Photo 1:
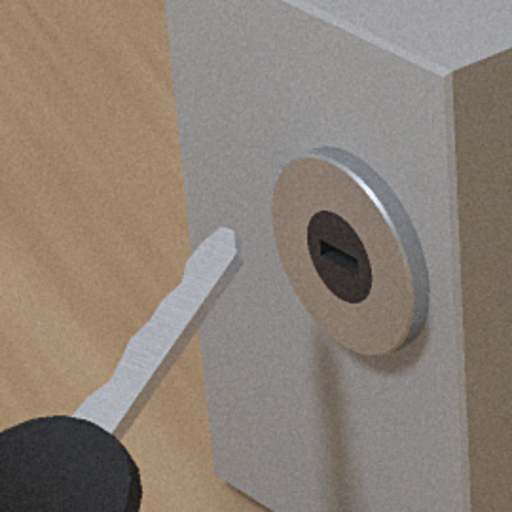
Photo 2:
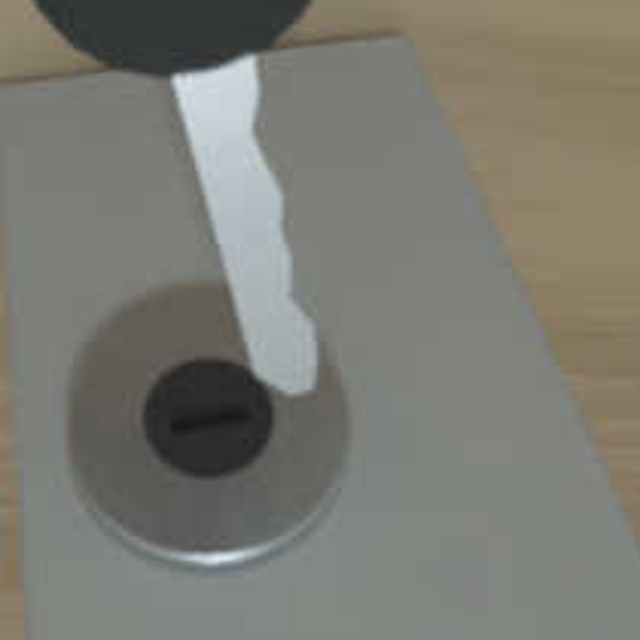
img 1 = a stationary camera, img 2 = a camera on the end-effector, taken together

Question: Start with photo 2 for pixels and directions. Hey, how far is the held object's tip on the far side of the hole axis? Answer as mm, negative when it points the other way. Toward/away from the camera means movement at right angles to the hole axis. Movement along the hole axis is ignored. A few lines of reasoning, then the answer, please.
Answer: Photo 2: leading end at [299, 385], hole at [208, 415]
Photo 1: leading end at [231, 233], hole at [339, 257]
Let g be the gap along the axis, d the offset away from photo 2's camera, and s the offset to the right in photo 2
s ≈ 8.7 mm
In photo 2 it looks 2.5 mm out along the axis: 0.5 g + 0.87 d - 0.06 s = 2.5
In photo 1 it looks 11.5 mm out along the axis: 0.84 g + 0.41 d + 0.35 s = 11.5
Solving: g = 11.6 mm, d = -3.2 mm
=> -3.2
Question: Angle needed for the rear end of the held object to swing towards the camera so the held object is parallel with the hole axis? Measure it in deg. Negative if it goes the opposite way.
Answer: 28
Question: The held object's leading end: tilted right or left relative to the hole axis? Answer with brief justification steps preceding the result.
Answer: Leading end at [299, 385]
30 mm back along its center line: [218, 85]
If it were straight, that would be at [317, 171]
The difference has a component of 101.0 px left
At about 12.31 px/mm, that's 101.0 / 12.31 = 8.2 mm
Its rear end leans asin(8.2 / 30) = 16° that way, so its leading end points right
=> Right
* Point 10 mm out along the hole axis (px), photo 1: [280, 283]
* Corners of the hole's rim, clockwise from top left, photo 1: [319, 238], [357, 259], [358, 276], [321, 255]
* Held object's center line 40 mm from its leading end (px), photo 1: [59, 479]
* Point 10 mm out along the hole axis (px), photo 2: [208, 361]
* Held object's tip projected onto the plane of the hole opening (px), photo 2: [294, 448]
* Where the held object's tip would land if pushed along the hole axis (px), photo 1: [299, 204]
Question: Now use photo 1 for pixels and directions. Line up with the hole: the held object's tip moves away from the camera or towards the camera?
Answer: Towards
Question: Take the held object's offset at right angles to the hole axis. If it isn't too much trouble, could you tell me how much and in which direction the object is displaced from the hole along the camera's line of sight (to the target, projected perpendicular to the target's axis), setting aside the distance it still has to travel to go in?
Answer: 3.5 mm away from the camera
